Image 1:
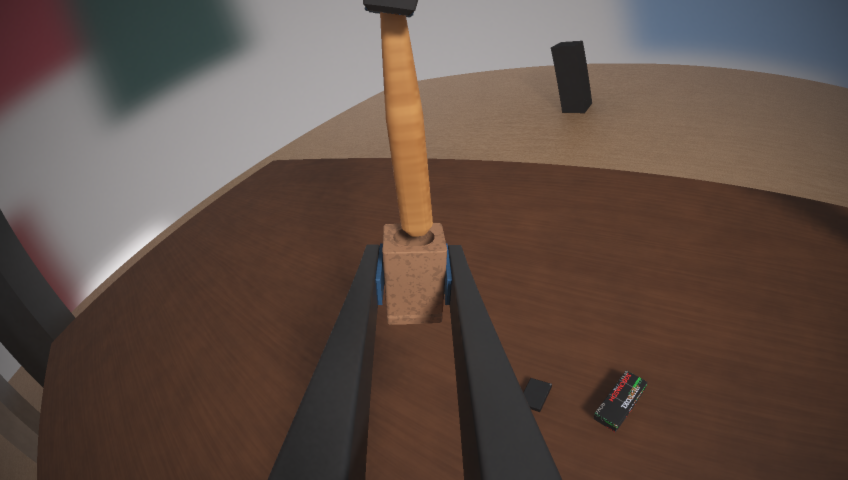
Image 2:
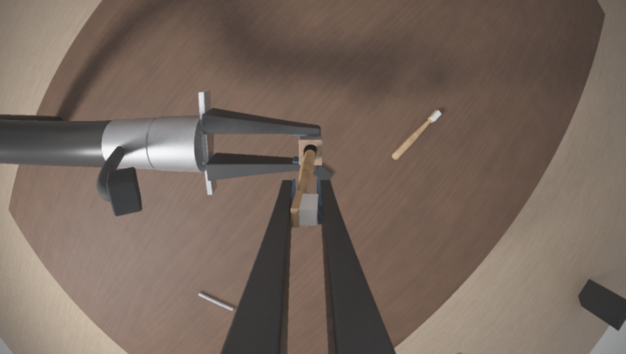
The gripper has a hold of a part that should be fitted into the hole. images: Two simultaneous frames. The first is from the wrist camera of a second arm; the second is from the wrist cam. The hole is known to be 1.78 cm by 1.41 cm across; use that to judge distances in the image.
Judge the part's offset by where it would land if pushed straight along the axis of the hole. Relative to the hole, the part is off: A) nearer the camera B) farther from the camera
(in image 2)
B
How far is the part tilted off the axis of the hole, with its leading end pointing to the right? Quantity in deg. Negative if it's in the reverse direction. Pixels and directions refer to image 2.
4
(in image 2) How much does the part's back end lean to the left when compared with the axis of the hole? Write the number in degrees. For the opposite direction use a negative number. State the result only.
4
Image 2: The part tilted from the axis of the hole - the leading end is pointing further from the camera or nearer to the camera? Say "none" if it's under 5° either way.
further
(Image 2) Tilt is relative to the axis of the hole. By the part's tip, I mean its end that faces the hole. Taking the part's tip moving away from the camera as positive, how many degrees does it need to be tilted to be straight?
-6°
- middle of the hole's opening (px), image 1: (413, 236)
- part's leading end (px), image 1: (417, 232)
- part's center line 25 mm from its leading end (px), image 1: (411, 180)
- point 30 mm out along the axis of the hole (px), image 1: (414, 171)
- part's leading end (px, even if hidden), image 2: (310, 155)
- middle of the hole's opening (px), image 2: (310, 152)
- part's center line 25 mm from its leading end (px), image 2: (308, 162)
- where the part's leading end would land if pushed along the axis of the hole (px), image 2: (310, 154)
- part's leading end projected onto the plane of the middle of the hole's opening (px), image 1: (417, 236)
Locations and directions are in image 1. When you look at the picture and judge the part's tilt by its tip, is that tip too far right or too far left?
The tip is too far right.
